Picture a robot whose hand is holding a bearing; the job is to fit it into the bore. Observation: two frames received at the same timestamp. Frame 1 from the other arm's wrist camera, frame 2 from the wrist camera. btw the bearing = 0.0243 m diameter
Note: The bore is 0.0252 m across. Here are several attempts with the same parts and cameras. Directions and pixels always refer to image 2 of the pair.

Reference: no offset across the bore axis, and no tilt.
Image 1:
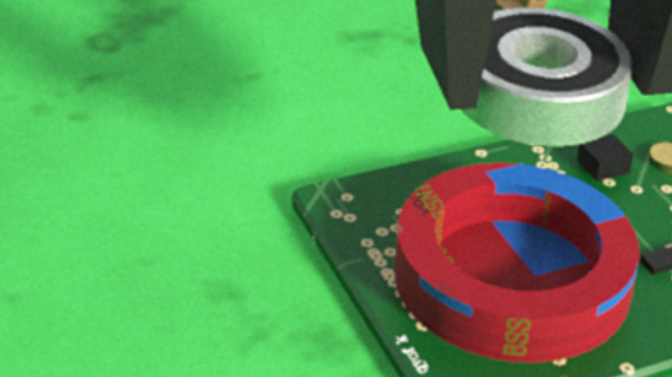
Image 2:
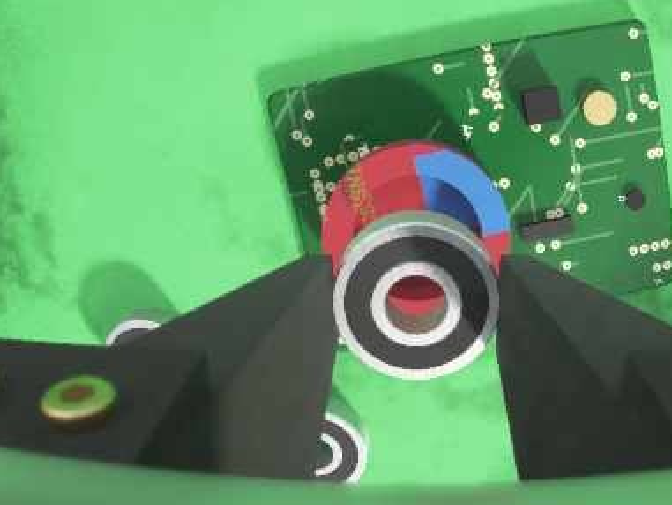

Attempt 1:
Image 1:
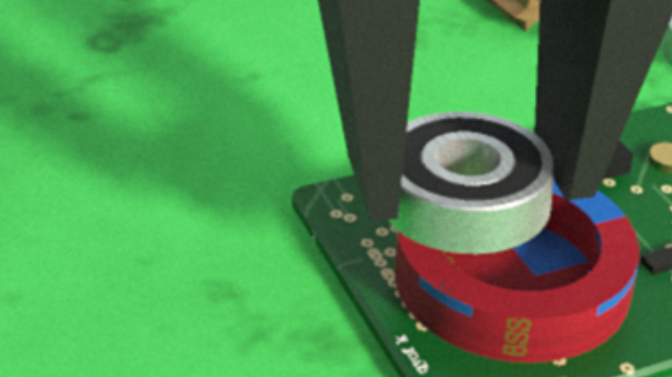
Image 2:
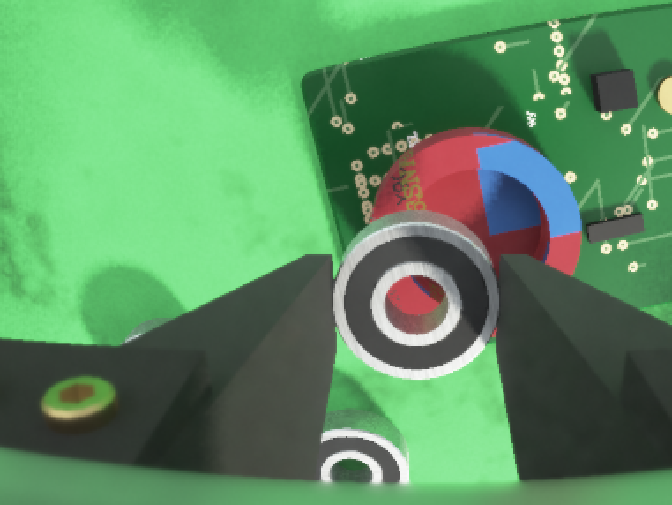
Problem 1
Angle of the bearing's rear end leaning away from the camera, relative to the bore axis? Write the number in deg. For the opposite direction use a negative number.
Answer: -2
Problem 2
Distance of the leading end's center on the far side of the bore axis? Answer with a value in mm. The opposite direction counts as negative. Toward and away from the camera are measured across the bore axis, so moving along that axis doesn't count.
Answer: 1.5
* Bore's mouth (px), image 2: (476, 242)
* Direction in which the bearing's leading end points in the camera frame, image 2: [0.00, -0.28, 0.96]

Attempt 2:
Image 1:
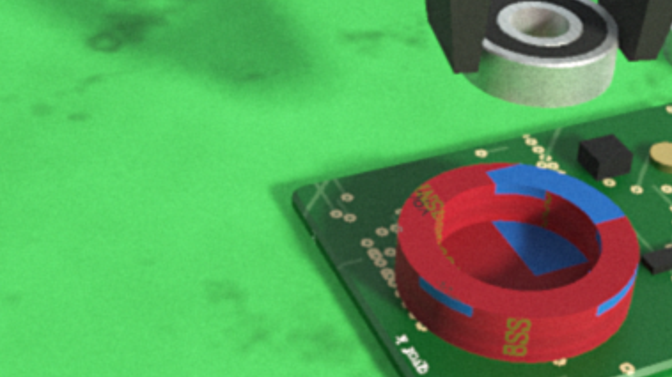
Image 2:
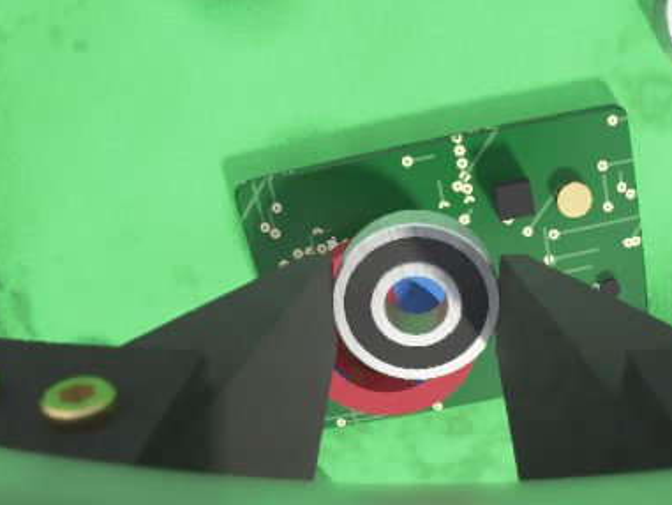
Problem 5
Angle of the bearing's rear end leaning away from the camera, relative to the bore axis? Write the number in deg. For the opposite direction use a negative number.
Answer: 0
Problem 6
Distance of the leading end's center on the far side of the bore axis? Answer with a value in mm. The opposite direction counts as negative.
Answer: -18.2
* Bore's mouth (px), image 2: (385, 336)
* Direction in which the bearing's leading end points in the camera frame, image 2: [0.00, -0.30, 0.95]
